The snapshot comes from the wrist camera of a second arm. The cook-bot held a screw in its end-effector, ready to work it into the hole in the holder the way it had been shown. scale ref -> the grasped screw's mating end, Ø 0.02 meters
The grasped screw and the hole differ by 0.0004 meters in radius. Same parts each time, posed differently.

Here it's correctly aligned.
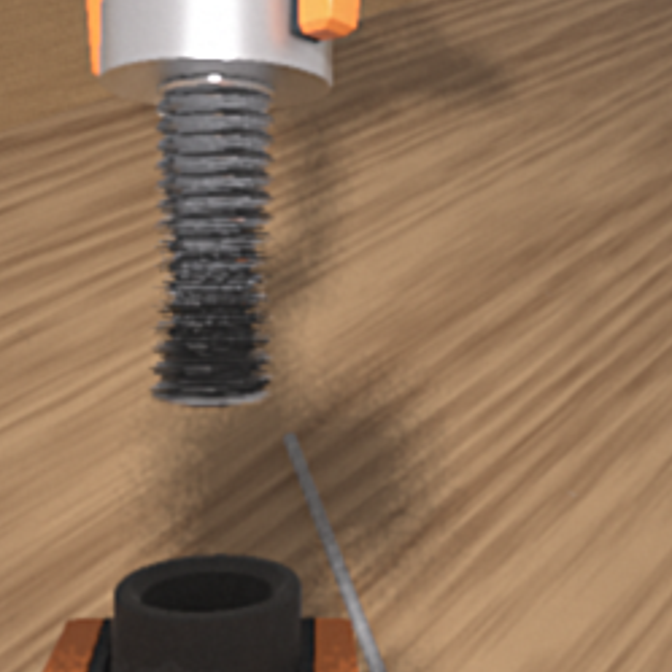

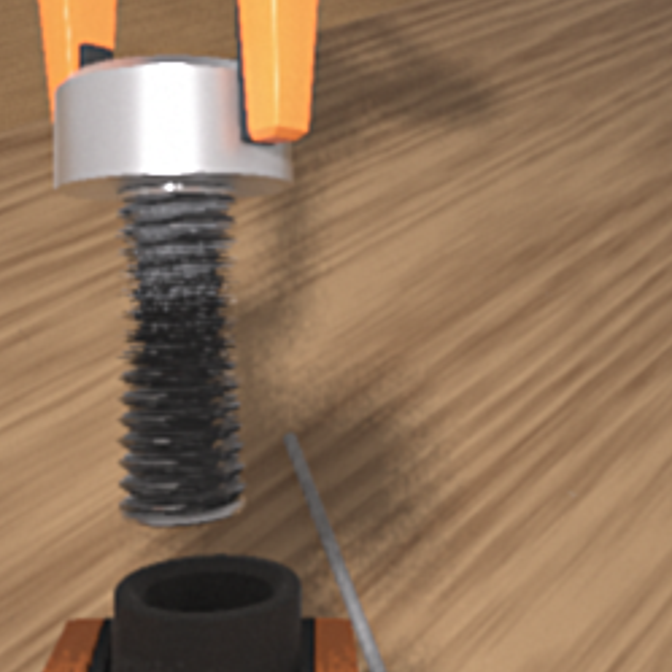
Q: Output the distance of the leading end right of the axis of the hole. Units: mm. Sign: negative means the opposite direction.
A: -4
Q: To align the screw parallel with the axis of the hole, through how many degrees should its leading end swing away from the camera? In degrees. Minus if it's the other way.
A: 1
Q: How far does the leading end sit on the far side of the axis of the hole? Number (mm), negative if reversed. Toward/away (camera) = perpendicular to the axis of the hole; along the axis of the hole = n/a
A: 0

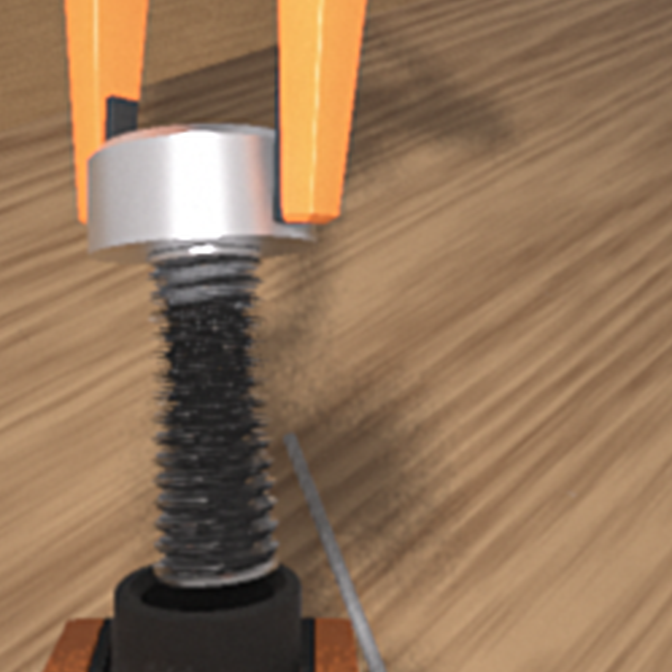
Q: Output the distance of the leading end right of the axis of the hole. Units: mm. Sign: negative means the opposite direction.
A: 1
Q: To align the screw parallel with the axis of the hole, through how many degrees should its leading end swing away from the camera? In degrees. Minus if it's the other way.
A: 5
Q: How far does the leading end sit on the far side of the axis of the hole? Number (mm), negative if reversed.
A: 1

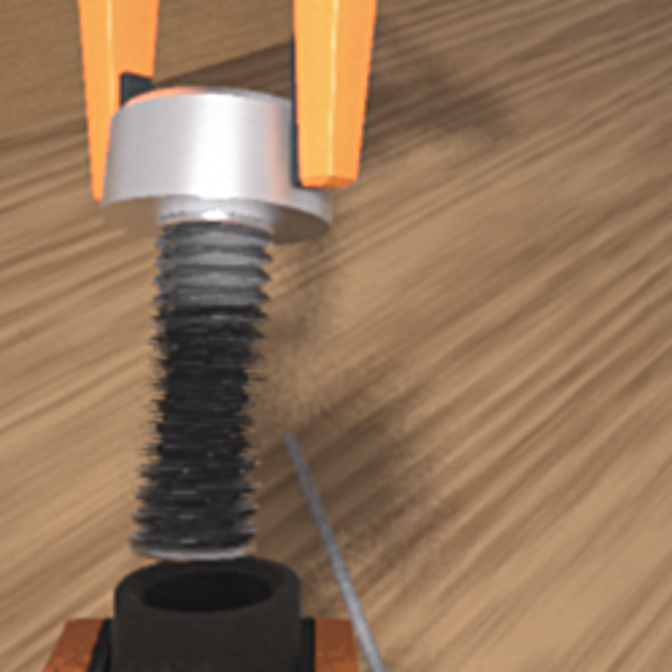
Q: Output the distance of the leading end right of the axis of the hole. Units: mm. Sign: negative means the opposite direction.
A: -3
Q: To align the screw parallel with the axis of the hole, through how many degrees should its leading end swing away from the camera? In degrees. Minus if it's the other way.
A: 8
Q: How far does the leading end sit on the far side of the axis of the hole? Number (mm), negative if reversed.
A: -4

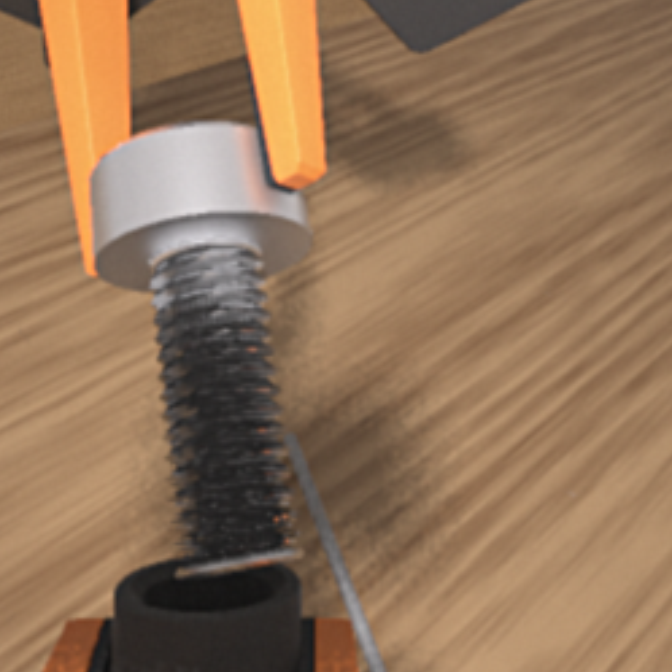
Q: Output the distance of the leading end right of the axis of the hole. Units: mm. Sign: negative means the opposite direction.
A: 5
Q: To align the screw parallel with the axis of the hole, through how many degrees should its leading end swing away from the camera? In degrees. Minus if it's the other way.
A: 19
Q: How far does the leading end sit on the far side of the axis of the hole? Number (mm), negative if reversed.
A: -5

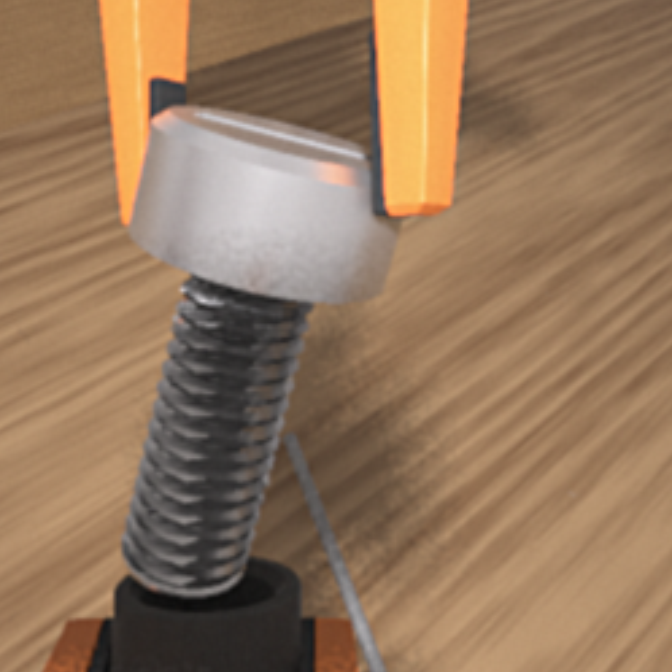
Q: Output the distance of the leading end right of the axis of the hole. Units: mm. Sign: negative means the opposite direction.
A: -4
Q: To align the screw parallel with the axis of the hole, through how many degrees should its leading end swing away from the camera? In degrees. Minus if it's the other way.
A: -18

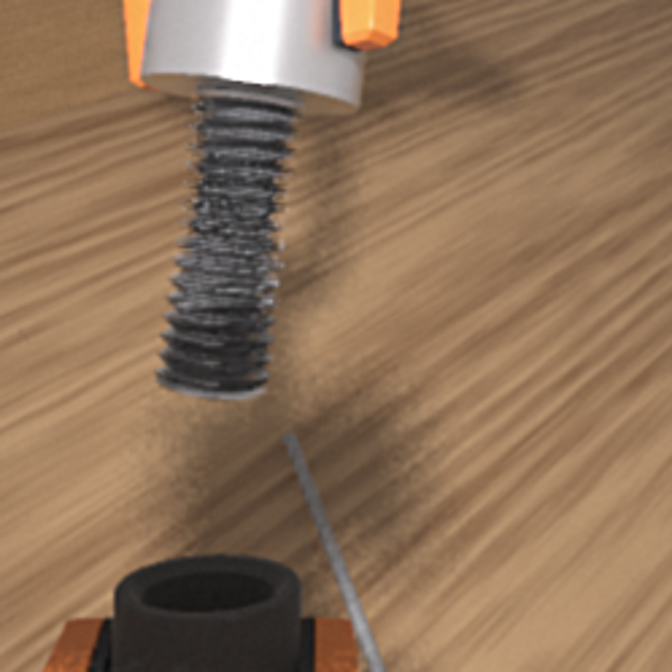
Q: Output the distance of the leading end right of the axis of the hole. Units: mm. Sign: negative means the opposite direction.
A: 0
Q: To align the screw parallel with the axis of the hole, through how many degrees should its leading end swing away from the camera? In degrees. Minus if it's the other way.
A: -6
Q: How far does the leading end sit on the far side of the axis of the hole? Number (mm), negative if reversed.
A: 10

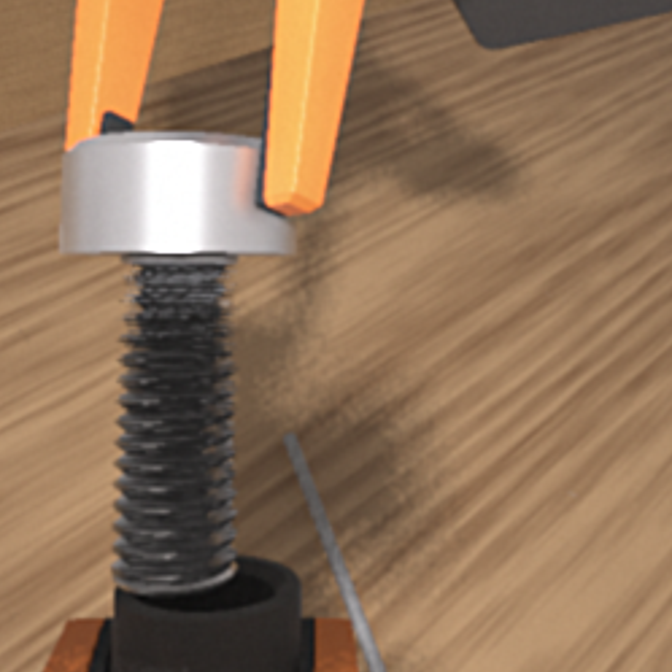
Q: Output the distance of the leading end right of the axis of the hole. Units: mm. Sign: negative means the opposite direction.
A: -5
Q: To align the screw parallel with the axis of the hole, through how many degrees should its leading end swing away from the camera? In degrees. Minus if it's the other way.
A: 0
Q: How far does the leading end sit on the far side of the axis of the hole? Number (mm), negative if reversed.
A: 3
